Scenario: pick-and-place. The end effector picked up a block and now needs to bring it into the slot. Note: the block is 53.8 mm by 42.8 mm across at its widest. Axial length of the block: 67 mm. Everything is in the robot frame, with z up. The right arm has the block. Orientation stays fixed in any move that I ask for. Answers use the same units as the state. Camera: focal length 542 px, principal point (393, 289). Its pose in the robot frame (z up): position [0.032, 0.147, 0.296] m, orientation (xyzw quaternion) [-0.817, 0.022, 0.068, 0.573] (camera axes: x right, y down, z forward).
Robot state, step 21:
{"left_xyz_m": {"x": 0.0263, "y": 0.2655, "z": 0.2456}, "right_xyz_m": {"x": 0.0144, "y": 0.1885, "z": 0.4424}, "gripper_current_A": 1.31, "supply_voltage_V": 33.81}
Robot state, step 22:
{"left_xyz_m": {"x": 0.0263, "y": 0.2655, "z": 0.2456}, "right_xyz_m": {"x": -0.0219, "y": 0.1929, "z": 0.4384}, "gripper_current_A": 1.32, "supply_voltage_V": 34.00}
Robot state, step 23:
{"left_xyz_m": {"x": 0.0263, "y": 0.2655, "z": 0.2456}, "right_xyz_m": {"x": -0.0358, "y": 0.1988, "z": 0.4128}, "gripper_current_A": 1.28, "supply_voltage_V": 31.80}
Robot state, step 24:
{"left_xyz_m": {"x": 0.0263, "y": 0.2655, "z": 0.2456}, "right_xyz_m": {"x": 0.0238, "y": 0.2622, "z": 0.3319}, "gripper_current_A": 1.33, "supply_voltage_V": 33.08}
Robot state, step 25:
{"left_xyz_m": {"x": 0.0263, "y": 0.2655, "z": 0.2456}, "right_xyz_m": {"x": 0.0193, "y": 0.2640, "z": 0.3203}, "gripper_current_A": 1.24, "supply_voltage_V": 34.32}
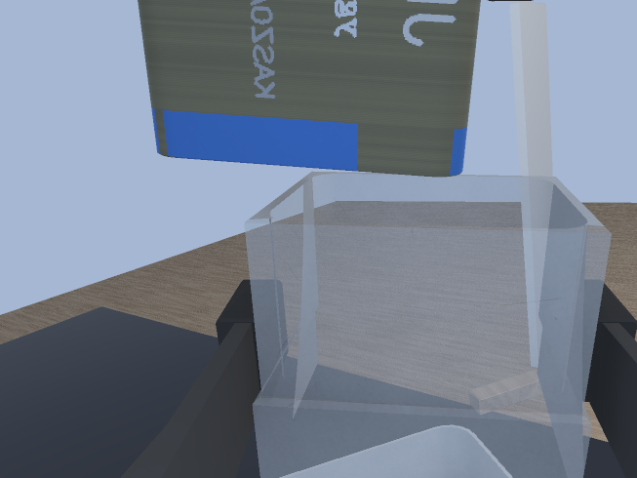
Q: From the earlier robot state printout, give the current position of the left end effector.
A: {"x": 0.0263, "y": 0.2655, "z": 0.2456}
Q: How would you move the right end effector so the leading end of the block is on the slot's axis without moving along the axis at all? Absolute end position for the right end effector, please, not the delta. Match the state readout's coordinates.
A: {"x": 0.0396, "y": 0.2624, "z": 0.3173}
